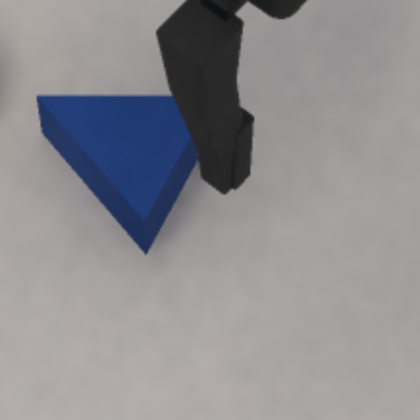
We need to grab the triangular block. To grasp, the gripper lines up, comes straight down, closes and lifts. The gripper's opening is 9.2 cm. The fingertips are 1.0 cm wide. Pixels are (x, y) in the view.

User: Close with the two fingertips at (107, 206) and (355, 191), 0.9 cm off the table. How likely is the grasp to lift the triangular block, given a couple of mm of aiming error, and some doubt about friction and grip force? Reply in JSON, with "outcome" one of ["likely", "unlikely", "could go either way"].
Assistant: {"outcome": "could go either way"}
